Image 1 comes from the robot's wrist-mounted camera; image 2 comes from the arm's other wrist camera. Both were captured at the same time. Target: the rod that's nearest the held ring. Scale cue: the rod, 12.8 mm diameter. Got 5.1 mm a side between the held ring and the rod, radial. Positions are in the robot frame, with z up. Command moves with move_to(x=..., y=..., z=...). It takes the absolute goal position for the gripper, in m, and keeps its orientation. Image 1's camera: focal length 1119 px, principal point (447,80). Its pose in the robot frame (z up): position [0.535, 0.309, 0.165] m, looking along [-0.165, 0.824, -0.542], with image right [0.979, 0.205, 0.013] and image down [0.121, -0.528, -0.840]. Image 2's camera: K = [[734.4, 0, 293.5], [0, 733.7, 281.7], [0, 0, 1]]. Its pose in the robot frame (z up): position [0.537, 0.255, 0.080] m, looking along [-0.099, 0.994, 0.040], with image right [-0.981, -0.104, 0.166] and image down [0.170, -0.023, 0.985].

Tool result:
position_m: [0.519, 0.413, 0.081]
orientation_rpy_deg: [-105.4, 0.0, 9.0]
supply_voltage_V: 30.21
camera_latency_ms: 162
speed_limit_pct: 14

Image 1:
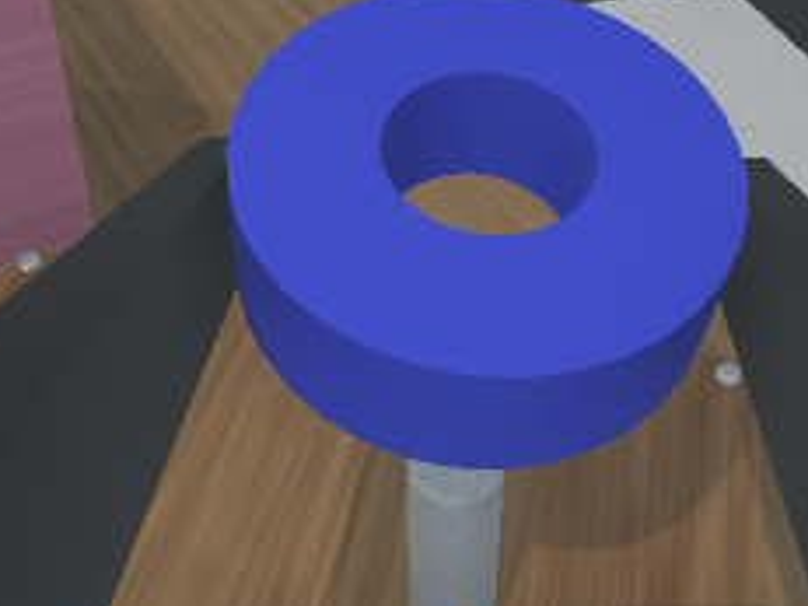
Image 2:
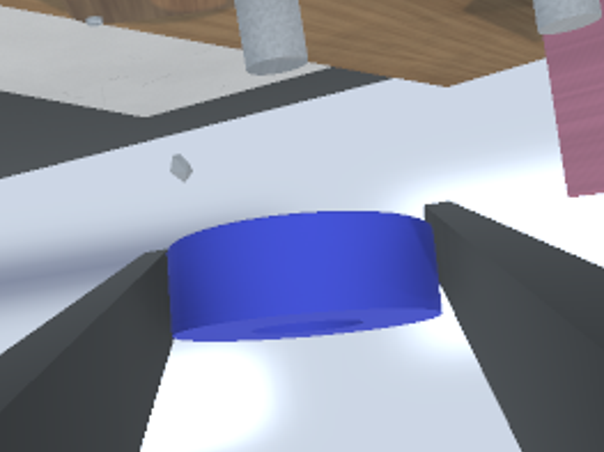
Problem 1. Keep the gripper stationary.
move_to(x=0.519, y=0.413, z=0.081)
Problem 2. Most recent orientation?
[-105.4, 0.0, 9.0]
